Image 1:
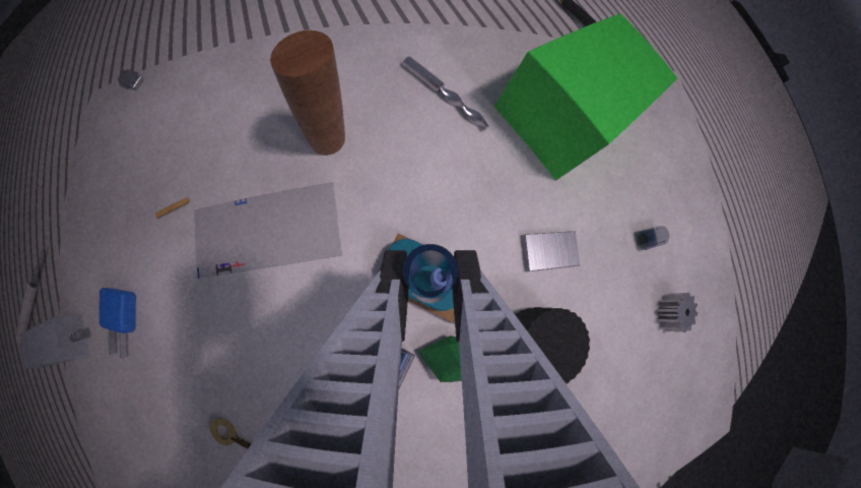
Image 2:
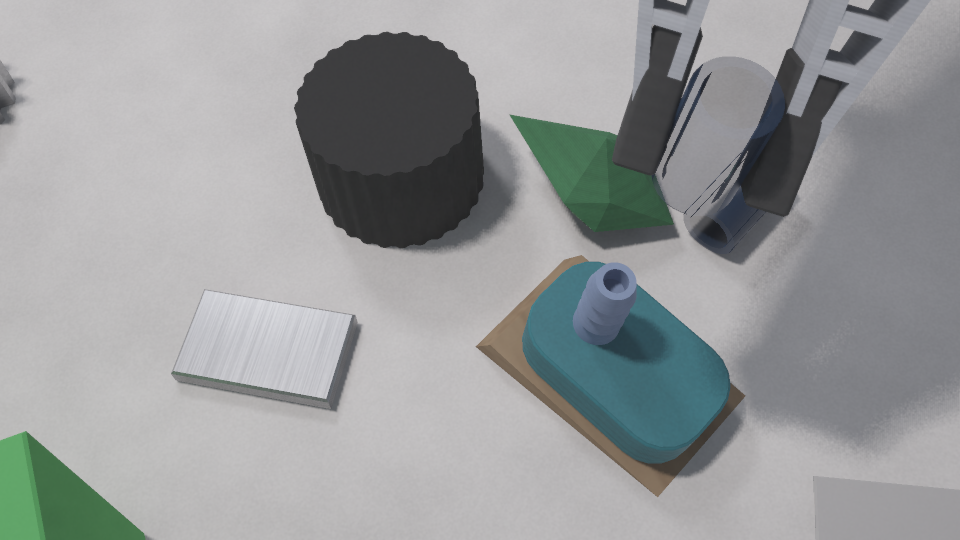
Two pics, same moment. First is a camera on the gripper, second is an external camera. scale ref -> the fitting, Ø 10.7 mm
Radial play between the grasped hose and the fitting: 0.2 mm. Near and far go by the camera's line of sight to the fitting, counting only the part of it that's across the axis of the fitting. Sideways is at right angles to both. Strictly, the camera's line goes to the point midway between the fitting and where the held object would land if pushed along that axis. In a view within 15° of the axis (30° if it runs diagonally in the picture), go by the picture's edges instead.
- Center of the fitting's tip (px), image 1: (442, 276)
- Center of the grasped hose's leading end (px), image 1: (430, 281)
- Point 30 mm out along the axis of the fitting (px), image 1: (445, 265)
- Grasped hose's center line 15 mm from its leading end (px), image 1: (430, 275)
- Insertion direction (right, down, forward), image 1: [0.00, 0.23, 0.97]
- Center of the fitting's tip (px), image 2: (616, 281)
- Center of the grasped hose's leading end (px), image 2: (693, 178)
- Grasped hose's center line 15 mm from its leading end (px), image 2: (717, 132)
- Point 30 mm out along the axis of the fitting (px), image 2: (648, 213)
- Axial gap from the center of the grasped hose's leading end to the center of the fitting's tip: 35.2 mm
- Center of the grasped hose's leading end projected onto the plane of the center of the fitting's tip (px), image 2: (649, 262)
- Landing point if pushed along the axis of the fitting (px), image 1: (430, 290)

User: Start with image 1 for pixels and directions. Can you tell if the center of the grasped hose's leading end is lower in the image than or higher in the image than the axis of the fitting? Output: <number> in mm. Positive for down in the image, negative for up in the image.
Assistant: +6.3

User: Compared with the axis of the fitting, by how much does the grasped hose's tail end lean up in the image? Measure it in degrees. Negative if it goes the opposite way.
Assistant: 0
